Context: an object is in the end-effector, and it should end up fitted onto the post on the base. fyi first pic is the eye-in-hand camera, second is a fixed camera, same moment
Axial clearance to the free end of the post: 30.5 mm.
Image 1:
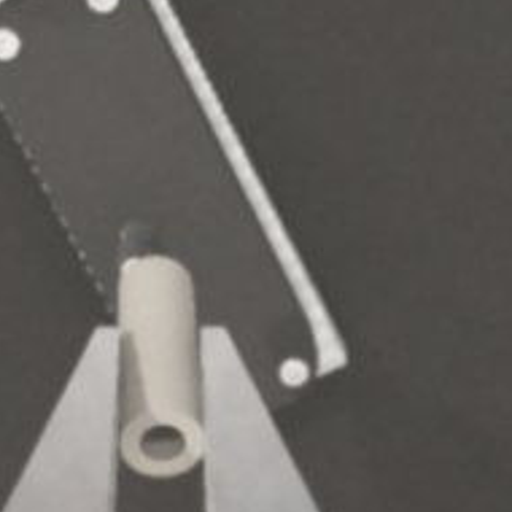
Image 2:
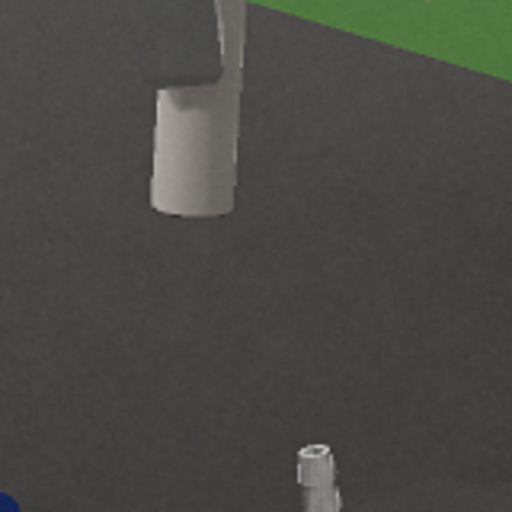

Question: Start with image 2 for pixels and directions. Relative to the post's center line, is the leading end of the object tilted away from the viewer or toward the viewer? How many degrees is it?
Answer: 0°

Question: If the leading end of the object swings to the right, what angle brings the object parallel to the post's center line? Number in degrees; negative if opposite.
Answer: 11

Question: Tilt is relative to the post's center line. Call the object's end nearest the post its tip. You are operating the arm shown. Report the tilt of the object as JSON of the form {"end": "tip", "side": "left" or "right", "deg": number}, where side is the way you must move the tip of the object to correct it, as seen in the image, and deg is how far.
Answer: {"end": "tip", "side": "right", "deg": 11}

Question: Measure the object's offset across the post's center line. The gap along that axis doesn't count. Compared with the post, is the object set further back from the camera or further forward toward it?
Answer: Further back
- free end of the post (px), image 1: (134, 270)
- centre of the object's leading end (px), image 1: (155, 285)
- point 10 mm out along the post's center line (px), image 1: (133, 297)
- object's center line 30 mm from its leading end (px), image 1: (162, 441)
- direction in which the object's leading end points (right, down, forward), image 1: [-0.05, -0.43, 0.90]
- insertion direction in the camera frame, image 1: [-0.02, -0.25, 0.97]
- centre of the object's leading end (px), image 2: (191, 207)
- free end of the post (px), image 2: (314, 451)
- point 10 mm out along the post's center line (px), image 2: (303, 372)
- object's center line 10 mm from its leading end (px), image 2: (197, 125)
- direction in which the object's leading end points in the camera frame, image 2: [-0.08, 0.96, 0.28]
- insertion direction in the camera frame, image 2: [0.12, 0.95, 0.30]
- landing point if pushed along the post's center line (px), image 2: (226, 449)
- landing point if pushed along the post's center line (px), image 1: (156, 203)
